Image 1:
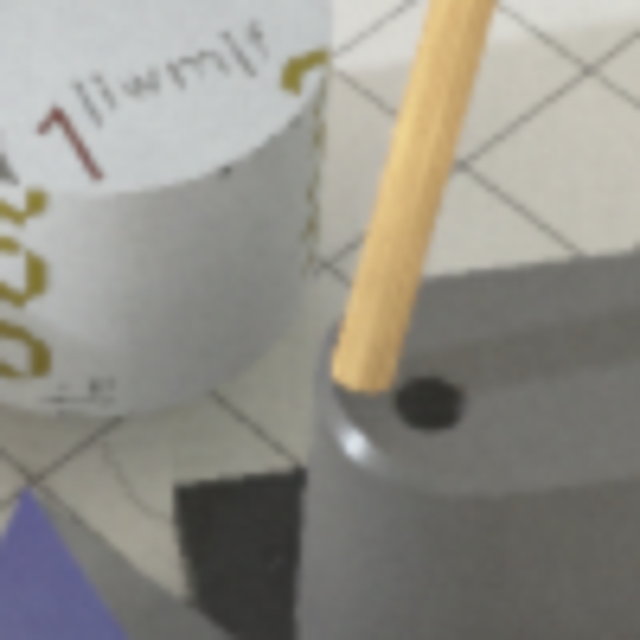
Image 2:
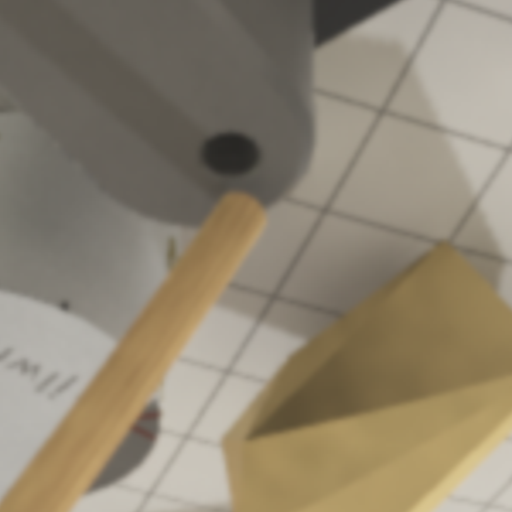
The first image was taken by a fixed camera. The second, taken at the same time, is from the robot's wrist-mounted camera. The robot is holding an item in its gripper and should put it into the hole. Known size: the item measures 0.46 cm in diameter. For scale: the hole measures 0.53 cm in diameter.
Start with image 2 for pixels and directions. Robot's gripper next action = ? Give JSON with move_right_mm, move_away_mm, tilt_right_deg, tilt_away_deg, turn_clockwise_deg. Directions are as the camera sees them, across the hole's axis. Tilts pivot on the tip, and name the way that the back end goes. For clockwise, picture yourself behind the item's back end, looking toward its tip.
{"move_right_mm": -1.4, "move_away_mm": -5.2, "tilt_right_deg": 22, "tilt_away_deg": 0, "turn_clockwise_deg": 0}
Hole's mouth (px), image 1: x=430, y=401
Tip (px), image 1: x=361, y=375
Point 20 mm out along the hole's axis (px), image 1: x=451, y=228
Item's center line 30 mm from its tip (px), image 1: x=457, y=24
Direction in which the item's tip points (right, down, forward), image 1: [-0.20, 0.85, 0.49]
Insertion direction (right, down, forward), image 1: [-0.02, 0.65, 0.76]
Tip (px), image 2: x=243, y=212
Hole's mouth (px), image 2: x=230, y=157
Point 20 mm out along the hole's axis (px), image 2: x=219, y=323
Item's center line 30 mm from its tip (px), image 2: x=78, y=447
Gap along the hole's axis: 2 mm
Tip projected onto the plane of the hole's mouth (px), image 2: x=243, y=200
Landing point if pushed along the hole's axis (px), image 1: x=360, y=388

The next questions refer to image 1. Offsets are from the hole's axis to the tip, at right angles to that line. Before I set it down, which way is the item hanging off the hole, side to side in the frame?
Left

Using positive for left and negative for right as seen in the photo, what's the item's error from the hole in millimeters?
+5 mm
